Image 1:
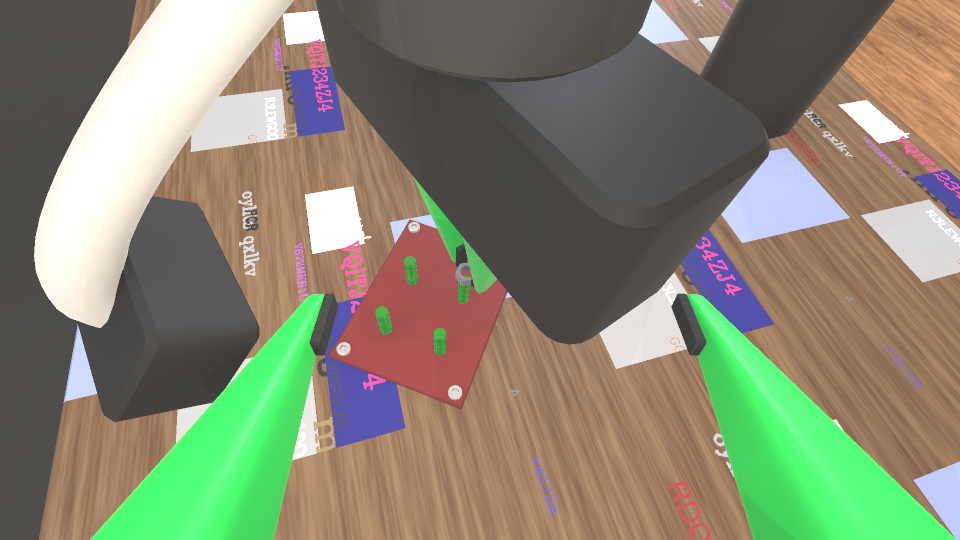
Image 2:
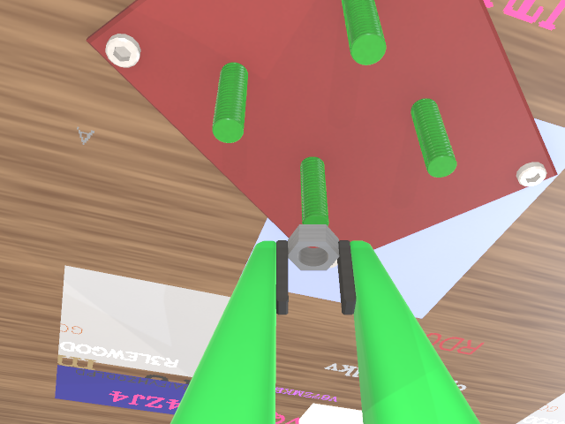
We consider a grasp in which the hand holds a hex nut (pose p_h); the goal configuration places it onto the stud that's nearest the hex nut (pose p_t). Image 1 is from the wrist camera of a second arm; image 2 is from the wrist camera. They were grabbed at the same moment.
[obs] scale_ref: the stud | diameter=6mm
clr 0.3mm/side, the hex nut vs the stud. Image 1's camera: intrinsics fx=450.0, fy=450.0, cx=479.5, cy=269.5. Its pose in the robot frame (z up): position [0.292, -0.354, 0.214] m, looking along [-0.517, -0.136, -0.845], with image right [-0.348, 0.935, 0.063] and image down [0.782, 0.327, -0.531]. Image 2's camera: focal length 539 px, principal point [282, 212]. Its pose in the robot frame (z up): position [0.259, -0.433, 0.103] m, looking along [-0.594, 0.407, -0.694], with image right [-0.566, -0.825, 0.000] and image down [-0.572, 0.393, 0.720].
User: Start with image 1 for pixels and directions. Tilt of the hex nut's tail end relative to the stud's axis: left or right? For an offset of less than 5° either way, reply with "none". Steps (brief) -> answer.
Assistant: Leading end at [466, 276]
10 mm back along its center line: [467, 266]
If it were straight, that would be at [467, 265]
The difference has a component of 0.8 px right
At about 2.13 px/mm, that's 0.8 / 2.13 = 0.4 mm
Its tail end leans asin(0.4 / 10) = 2° that way, so its leading end points left
=> none
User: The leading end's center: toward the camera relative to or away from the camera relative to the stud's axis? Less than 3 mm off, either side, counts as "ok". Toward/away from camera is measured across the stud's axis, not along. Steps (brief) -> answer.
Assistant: Image 1: leading end at [466, 276], stud at [464, 280]
Image 2: leading end at [313, 238], stud at [315, 224]
Let g be the gap along the axis, d the offset away from image 1's camera, and s the offset to the right in image 1
s ≈ 0.8 mm
In image 1 it looks 1.7 mm out along the axis: 0.51 g + 0.86 d = 1.7
In image 2 it looks 3.0 mm out along the axis: 0.74 g + 0.46 d + 0.5 s = 3.0
Solving: g = 3.6 mm, d = -0.2 mm
=> ok
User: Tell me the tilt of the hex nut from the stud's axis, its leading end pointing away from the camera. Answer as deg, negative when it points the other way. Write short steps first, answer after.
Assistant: If it were straight, the hex nut would be seen about 31° from end-on
It's seen about 29° from end-on
Its tail end leans 31 - 29 = 2° toward the camera, so its leading end points away from the camera
=> +2
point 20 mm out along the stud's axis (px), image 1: [465, 257]
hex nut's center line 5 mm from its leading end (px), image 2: [312, 256]
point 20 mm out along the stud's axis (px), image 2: [320, 299]
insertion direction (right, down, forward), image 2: [0.00, -0.72, 0.69]
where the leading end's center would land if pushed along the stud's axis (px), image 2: [312, 226]
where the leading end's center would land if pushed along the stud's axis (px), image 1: [466, 280]
